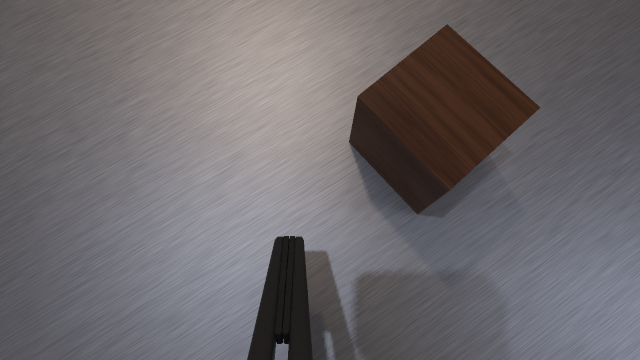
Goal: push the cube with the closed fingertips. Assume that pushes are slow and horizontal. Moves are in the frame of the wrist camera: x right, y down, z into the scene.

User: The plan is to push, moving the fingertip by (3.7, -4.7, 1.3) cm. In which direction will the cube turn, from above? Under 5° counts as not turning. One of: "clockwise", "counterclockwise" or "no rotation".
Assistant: clockwise
